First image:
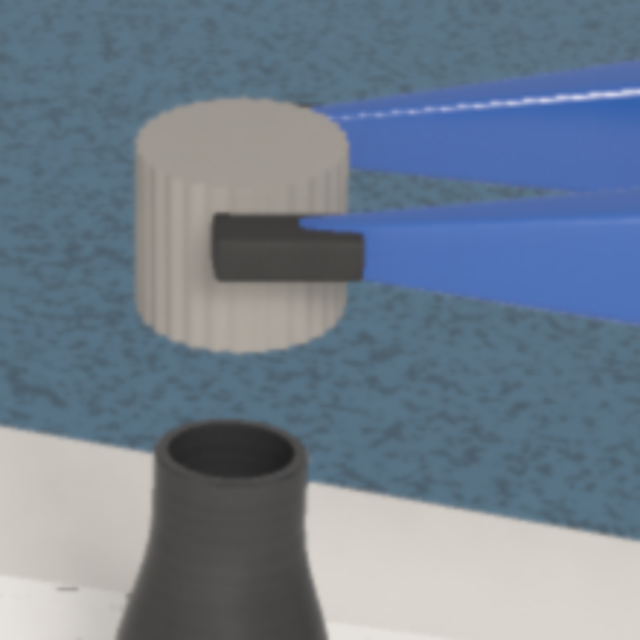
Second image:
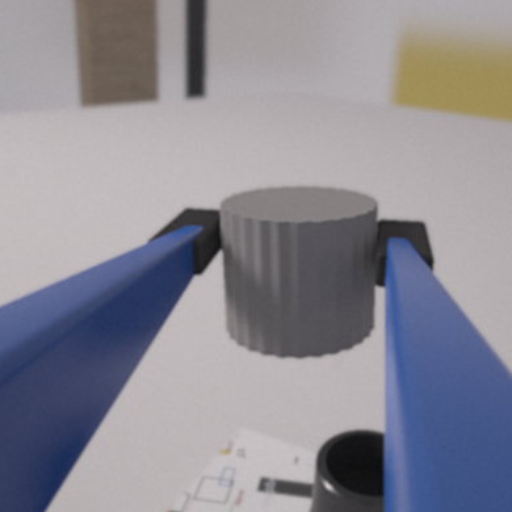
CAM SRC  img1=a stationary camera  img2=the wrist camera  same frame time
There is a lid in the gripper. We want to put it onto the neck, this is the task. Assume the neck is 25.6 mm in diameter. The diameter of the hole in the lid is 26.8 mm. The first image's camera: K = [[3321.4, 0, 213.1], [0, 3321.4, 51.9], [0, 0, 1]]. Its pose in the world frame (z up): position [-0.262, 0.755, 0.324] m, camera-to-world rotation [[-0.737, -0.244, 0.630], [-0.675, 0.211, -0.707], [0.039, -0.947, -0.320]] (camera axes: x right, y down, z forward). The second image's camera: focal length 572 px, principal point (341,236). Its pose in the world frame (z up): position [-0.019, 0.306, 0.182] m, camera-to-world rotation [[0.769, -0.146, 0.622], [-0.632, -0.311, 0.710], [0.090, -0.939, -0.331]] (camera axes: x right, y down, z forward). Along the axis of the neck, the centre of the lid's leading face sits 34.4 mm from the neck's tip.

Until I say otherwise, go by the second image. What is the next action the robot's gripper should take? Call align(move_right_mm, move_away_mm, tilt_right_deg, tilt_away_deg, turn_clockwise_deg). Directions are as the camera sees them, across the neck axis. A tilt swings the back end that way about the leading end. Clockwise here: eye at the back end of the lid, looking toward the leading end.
align(18.8, -1.7, 5, -3, 0)

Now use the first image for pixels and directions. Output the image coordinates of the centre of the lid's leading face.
(240,302)

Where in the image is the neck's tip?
(231,450)

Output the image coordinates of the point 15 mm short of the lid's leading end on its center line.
(241,215)

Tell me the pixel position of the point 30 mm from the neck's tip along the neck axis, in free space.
(239,281)

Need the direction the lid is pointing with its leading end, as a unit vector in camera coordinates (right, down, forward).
[0.00, 0.92, 0.40]

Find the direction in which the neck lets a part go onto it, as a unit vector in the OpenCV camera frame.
[-0.04, 0.95, 0.32]

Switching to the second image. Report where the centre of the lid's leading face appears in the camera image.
(301,322)

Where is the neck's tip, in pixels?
(369,463)

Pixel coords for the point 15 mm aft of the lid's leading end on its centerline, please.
(300,258)

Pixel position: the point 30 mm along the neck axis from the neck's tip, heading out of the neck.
(383,353)

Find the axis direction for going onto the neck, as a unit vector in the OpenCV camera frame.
[-0.09, 0.94, 0.33]

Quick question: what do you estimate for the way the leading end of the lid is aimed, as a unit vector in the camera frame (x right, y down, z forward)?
[-0.01, 0.96, 0.29]

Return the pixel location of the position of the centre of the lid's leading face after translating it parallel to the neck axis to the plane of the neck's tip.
(291,449)

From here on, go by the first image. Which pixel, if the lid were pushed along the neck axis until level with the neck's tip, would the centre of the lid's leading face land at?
(231,502)

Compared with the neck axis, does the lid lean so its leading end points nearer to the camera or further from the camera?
further

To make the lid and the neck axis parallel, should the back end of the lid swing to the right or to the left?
right
